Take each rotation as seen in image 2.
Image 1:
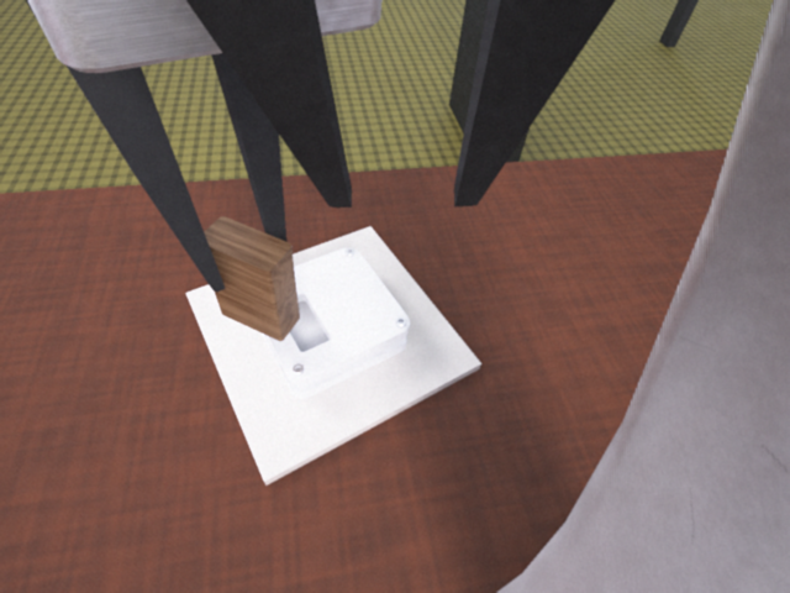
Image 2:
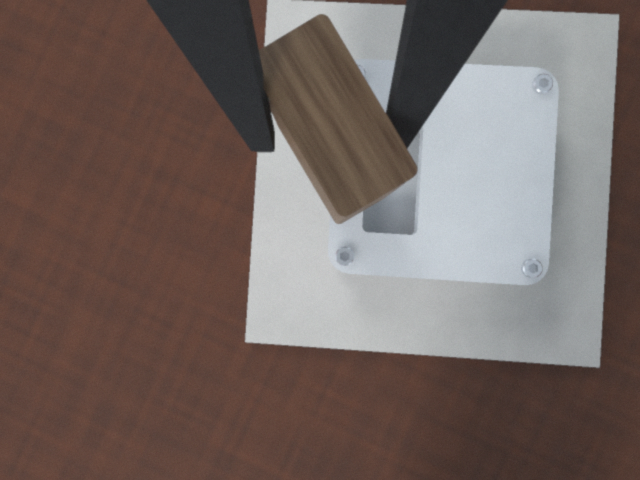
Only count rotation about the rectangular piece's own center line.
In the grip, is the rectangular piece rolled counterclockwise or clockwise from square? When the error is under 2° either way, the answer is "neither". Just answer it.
counterclockwise
